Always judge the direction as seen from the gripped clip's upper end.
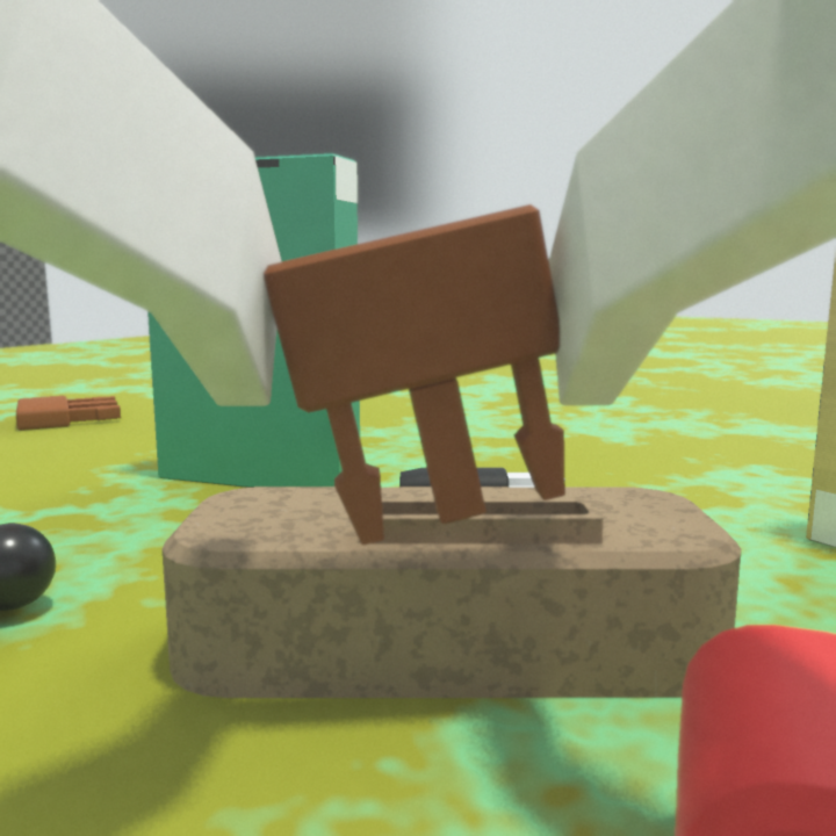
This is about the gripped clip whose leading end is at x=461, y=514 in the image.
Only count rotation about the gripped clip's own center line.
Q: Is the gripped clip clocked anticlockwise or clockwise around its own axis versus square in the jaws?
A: Anticlockwise
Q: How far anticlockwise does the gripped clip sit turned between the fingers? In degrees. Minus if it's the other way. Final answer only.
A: 5
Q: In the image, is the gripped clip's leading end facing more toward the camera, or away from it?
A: Away
